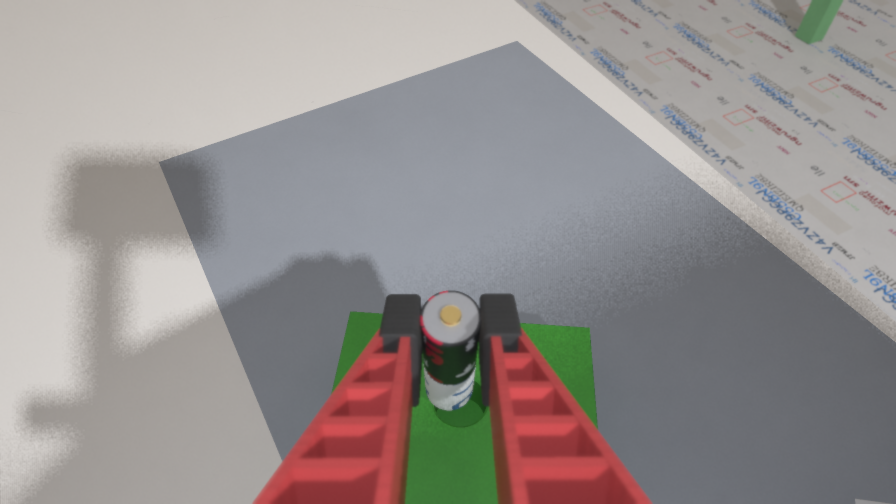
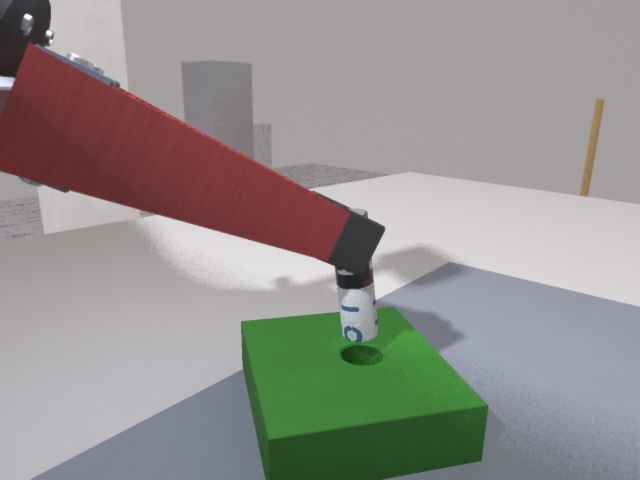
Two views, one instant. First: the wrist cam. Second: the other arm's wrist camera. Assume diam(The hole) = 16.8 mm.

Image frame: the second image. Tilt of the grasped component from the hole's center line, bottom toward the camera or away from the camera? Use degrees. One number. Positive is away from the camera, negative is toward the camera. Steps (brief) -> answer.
If it were straight, the grasped component would be seen about 63° from end-on
It's seen about 59° from end-on
Its back end leans 63 - 59 = 4° toward the camera, so its bottom points away from the camera
Final answer: 4

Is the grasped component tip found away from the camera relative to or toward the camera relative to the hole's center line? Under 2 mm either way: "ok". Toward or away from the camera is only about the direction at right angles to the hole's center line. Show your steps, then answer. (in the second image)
The second image: bottom at (360, 333), hole at (362, 353)
The first image: bottom at (449, 387), hole at (460, 399)
Let g be the gap along the axis, d the offset away from the second image's camera, and s the offset to the right in the second image
s ≈ -0.9 mm
In the second image it looks 7.9 mm out along the axis: 0.88 g + 0.48 d = 7.9
In the first image it looks -3.4 mm across the axis (right is positive): -0.92 d + 0.39 s = -3.4
Solving: g = 7.2 mm, d = 3.3 mm
Final answer: Away

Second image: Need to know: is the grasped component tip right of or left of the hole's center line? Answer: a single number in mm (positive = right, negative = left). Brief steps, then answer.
Bottom at (360, 333), hole at (362, 353)
Gap along the axis ≈ 7.2 mm
Pushed straight in, it lands at (359, 349)
Its miss has a component of 2.3 px left
Scale that way ≈ 2.51 px/mm
Offset = 2.3 / 2.51 = 0.9 mm
Final answer: -0.9
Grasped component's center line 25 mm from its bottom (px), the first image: (449, 357)
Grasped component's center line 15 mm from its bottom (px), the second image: (357, 299)
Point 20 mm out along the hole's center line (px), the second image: (364, 307)
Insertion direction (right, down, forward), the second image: [-0.02, 0.96, 0.29]
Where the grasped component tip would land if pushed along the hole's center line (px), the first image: (449, 398)
